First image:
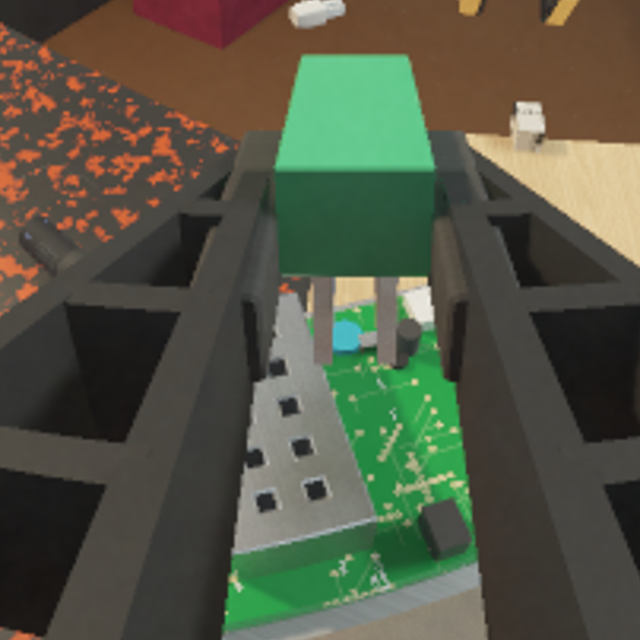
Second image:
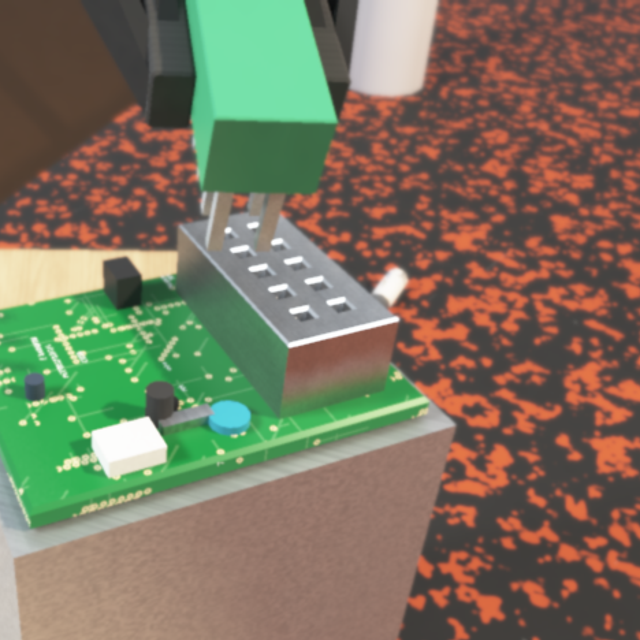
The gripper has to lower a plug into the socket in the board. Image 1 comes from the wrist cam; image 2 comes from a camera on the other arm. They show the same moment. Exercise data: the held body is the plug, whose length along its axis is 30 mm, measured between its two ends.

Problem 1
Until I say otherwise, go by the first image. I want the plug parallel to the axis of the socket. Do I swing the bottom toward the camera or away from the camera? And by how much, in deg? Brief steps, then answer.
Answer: If it were straight, the plug would be seen about 37° from end-on
It's seen about 55° from end-on
Its top leans 55 - 37 = 18° away from the camera, so its bottom points toward the camera
=> 18° away

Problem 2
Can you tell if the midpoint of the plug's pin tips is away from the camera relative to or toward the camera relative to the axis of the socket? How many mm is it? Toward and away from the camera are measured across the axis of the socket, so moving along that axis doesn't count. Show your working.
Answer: The first image: bottom at [354, 289], socket at [266, 410]
The second image: bottom at [226, 177], socket at [280, 267]
Let g be the gap along the axis, d the offset away from the first image's camera, and s the offset to the right in the first image
s ≈ 14.1 mm
In the first image it looks 16.5 mm out along the axis: 0.46 g + 0.88 d - 0.11 s = 16.5
In the second image it looks 14.5 mm out along the axis: 0.86 g - 0.48 d - 0.15 s = 14.5
Solving: g = 23.8 mm, d = 8.1 mm
=> 8.1 mm away

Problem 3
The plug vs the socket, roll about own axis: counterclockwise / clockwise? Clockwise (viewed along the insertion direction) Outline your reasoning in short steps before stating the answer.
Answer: Across its bottom, its midline runs from [319, 289] to [389, 289]
Matched to the socket, that would run from [321, 296] to [387, 283]
So it's rolled about 18° clockwise
=> Clockwise
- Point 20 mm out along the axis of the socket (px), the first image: [259, 347]
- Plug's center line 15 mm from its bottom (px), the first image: [354, 201]
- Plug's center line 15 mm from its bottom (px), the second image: [240, 109]
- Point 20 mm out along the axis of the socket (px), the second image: [291, 175]
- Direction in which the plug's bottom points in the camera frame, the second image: [-0.10, 0.60, 0.79]
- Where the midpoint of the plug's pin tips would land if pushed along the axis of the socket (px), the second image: [218, 292]
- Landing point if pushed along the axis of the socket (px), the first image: [348, 370]
